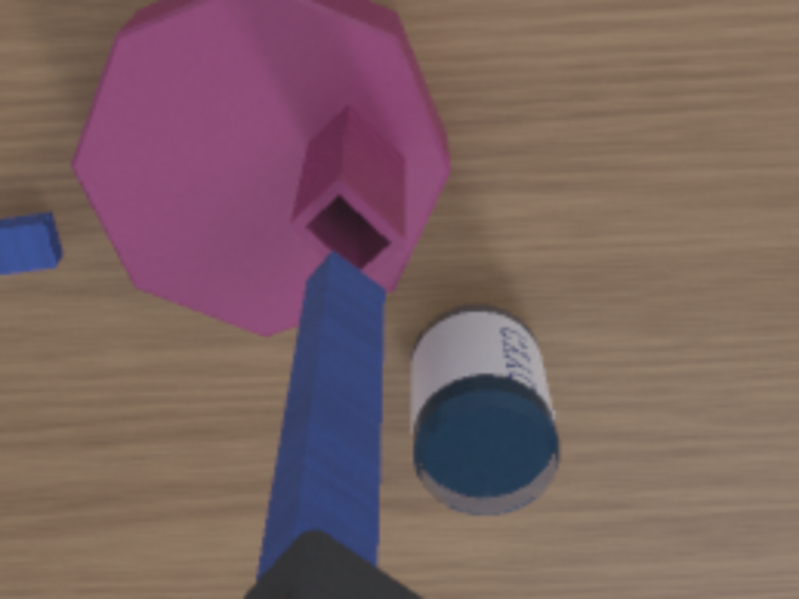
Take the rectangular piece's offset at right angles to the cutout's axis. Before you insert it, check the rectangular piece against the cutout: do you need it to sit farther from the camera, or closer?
Closer
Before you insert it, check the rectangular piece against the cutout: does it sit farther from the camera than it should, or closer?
Farther
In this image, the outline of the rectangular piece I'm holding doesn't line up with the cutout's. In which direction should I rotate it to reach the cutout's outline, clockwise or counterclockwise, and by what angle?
Clockwise, 7°.
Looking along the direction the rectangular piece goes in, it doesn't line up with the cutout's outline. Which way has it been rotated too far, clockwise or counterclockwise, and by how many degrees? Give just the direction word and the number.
counterclockwise 7
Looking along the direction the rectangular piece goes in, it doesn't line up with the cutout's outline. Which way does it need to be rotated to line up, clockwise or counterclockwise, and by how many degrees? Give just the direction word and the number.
clockwise 7
